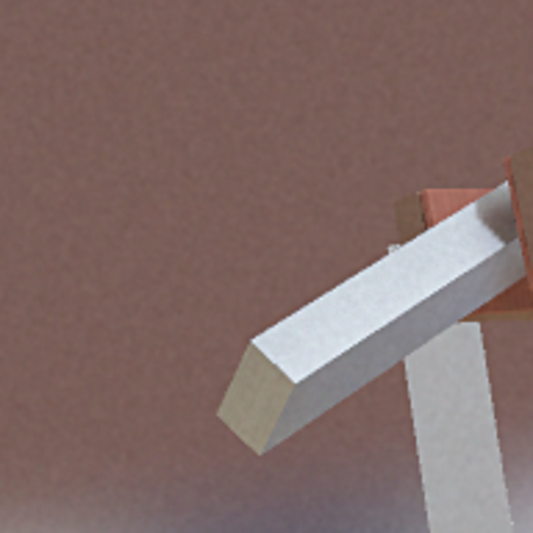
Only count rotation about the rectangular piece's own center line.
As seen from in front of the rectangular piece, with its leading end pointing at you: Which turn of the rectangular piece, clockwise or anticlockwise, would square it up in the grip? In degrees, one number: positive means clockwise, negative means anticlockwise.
31

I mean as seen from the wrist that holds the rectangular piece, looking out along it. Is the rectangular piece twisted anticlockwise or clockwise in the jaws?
clockwise

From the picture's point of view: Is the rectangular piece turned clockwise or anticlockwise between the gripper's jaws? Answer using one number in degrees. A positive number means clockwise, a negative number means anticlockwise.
-31

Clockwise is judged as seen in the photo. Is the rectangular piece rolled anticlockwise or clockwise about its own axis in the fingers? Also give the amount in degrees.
anticlockwise, 31°
